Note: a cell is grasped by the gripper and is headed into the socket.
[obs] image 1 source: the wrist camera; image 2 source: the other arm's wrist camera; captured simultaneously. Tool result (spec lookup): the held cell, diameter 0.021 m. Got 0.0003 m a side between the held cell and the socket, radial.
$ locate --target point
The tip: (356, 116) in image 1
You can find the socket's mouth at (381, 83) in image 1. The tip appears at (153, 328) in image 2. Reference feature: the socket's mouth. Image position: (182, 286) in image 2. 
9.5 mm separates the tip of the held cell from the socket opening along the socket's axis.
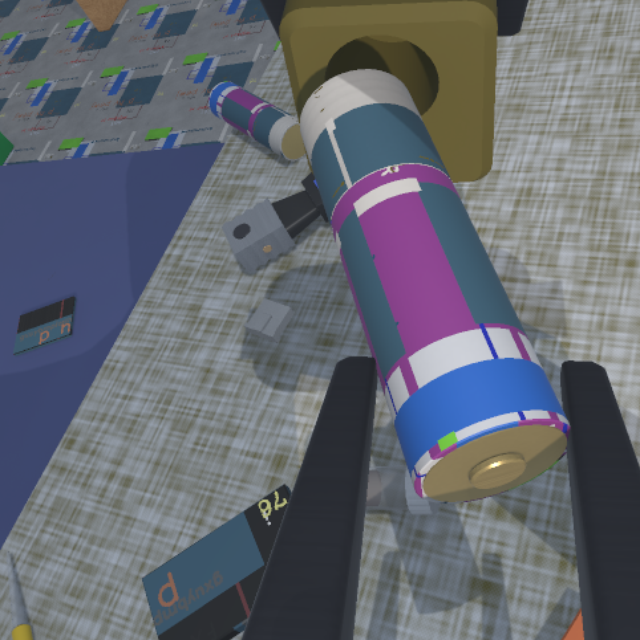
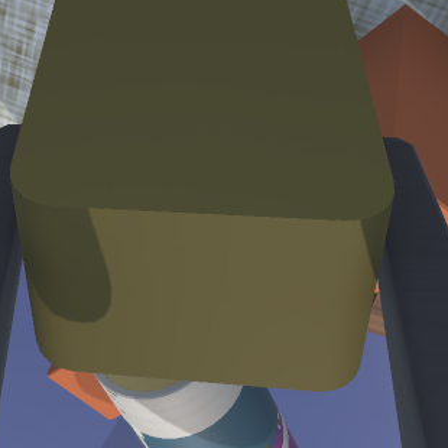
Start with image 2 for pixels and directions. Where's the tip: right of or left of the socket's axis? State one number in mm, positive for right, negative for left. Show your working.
Tip at (153, 328), socket at (182, 286)
Gap along the axis ≈ 9.5 mm
Pushed straight in, it lands at (152, 285)
Its miss has a component of 29.8 px left
Scale that way ≈ 7.45 px/mm
Offset = 29.8 / 7.45 = 4.0 mm
Answer: -4.0
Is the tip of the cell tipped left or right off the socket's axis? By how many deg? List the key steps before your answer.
Tip at (153, 328)
20 mm back along its center line: (200, 406)
If it were straight, that would be at (156, 408)
The difference has a component of 44.2 px right
At about 6.55 px/mm, that's 44.2 / 6.55 = 6.7 mm
Its back end leans asin(6.7 / 20) = 20° that way, so its tip points left
Answer: left, 20°
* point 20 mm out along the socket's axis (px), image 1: (373, 157)
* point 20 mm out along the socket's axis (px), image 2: (182, 373)
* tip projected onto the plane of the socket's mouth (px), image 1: (360, 83)
